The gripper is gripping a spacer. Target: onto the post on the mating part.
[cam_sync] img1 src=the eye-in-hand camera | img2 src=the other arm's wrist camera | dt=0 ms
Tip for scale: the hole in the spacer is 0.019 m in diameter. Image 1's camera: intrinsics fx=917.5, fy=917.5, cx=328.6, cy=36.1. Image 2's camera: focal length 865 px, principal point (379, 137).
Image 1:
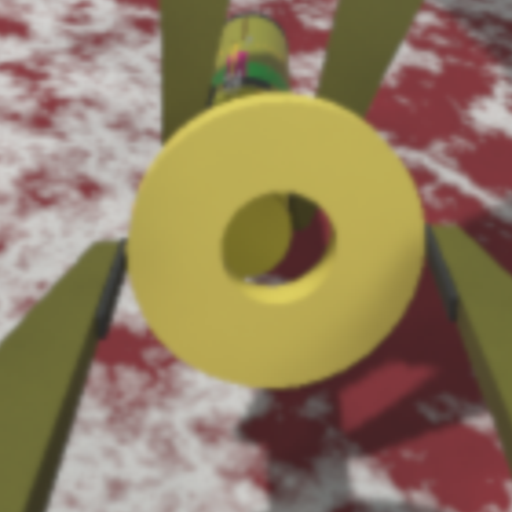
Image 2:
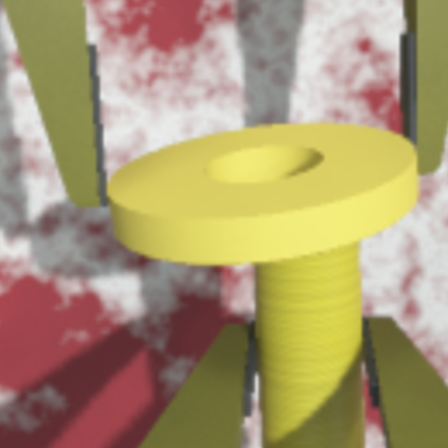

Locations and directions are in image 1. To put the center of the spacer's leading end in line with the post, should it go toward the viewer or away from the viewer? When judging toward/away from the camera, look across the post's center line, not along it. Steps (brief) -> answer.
Image 1: leading end at (275, 233), post at (239, 232)
Image 2: leading end at (268, 203), post at (305, 223)
Let g be the gap along the axis, d the offset away from image 1's camera, and s the offset to the right in image 1
s ≈ 6.2 mm
In image 1 it looks -0.1 mm out along the axis: 0.44 g + 0.9 d - 0.04 s = -0.1
In image 2 it looks 3.4 mm out along the axis: 0.97 g + 0.24 d - 0.05 s = 3.4
Solving: g = 4.3 mm, d = -1.9 mm
Answer: away
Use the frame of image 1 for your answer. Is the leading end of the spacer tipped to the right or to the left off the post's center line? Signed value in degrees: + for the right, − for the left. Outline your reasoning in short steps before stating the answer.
Leading end at (275, 233)
10 mm back along its center line: (281, 255)
If it were straight, that would be at (276, 261)
The difference has a component of 5.5 px to the right
At about 6.32 px/mm, that's 5.5 / 6.32 = 0.9 mm
Its tail end leans asin(0.9 / 10) = 5° that way, so its leading end points to the left
Answer: -5
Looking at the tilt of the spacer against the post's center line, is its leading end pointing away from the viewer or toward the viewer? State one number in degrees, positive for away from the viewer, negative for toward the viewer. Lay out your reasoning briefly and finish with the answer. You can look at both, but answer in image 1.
Leading end at (275, 233)
10 mm back along its center line: (281, 255)
If it were straight, that would be at (276, 261)
The difference has a component of 5.9 px toward the viewer
At about 5.77 px/mm, that's 5.9 / 5.77 = 1.0 mm
Its tail end leans asin(1.0 / 10) = 6° that way, so its leading end points away from the viewer
Answer: 6
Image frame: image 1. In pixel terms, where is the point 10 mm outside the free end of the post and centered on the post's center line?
(237, 259)
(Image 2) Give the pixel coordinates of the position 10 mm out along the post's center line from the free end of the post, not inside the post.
(303, 163)
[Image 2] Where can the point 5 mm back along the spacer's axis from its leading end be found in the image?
(265, 173)
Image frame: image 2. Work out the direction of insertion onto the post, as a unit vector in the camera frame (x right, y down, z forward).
[0.02, 0.99, 0.15]
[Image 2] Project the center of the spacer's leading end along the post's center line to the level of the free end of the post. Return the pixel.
(270, 229)
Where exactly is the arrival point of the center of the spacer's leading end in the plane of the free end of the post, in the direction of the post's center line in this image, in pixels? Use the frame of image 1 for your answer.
(275, 222)
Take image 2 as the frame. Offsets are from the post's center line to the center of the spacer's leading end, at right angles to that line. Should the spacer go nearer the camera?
No
